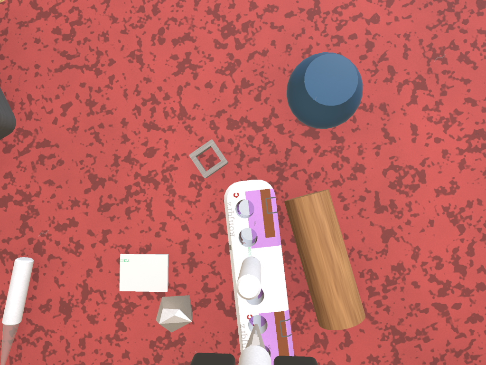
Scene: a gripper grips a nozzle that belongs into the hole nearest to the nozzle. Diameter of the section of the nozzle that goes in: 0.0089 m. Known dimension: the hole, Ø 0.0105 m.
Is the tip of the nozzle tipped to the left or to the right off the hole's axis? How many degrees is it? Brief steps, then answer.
Tip at [256, 325]
20 mm back along its center line: [255, 347]
If it were straight, that would be at [255, 348]
The difference has a component of 0.1 px to the left
At about 2.79 px/mm, that's 0.1 / 2.79 = 0.0 mm
Its rear end leans asin(0.0 / 20) = 0° that way
Answer: 0°
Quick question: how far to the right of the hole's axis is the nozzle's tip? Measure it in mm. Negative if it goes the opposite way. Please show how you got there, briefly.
Tip at [256, 325], hole at [254, 295]
Gap along the axis ≈ 40.4 mm
Pushed straight in, it lands at [256, 296]
Its miss has a component of 2.5 px to the right
Scale that way ≈ 1.83 px/mm
Offset = 2.5 / 1.83 = 1.4 mm
Answer: 1.4
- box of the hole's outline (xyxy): [244, 285, 264, 305]
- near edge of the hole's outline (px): [254, 285]
